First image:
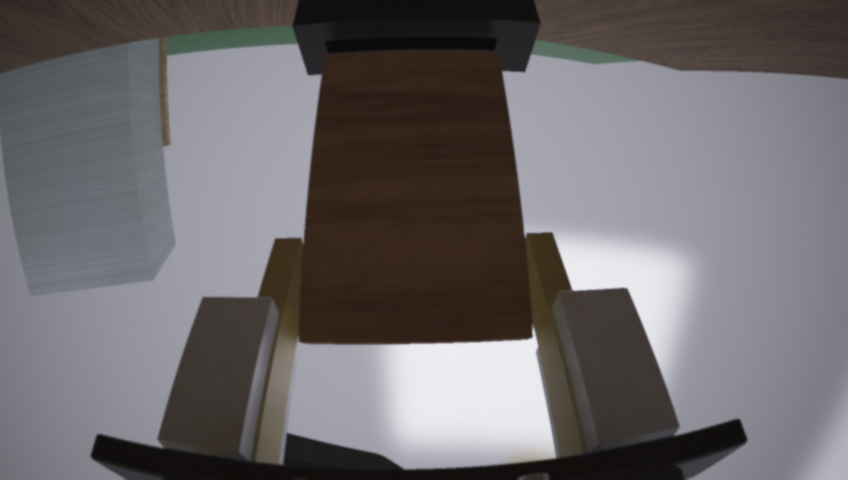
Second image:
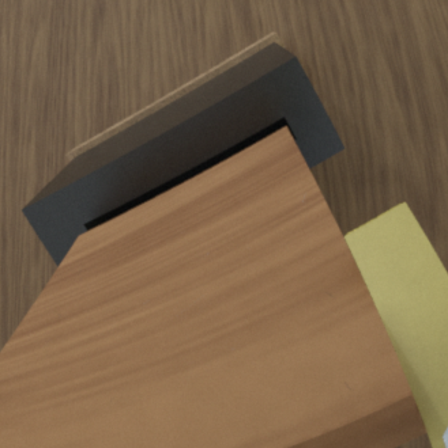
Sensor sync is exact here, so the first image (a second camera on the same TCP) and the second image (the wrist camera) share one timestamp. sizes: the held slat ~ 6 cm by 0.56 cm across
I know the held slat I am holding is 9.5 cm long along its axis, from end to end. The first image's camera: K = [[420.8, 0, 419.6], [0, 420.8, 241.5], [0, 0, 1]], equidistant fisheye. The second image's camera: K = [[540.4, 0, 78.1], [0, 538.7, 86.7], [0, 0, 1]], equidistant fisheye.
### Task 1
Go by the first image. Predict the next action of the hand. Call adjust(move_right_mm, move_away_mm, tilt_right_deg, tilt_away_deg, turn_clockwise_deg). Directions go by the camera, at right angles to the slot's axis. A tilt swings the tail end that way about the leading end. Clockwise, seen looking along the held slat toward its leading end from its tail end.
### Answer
adjust(-0.2, 0.2, 0, 0, 0)

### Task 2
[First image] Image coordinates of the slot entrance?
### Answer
(411, 43)

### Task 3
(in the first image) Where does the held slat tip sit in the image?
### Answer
(411, 55)

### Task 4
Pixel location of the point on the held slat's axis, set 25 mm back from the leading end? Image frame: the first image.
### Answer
(412, 112)

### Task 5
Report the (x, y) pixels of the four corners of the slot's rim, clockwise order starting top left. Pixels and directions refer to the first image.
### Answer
(324, 40), (497, 37), (494, 50), (327, 53)

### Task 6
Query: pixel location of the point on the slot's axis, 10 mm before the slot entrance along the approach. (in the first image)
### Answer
(411, 63)

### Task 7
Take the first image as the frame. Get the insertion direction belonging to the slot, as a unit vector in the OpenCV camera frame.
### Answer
[-0.02, -0.95, 0.32]

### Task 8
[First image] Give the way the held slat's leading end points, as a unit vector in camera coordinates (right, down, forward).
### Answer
[-0.02, -0.95, 0.32]

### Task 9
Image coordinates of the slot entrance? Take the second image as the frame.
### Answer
(186, 185)

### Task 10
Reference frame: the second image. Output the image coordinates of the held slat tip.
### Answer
(184, 194)

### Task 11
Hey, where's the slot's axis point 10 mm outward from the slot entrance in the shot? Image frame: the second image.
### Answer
(183, 198)

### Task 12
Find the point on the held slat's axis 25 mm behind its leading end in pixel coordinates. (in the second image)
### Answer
(175, 234)

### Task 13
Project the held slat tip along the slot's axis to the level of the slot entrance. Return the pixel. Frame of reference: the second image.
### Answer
(186, 186)

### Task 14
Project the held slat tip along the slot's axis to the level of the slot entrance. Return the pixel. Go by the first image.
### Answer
(411, 42)
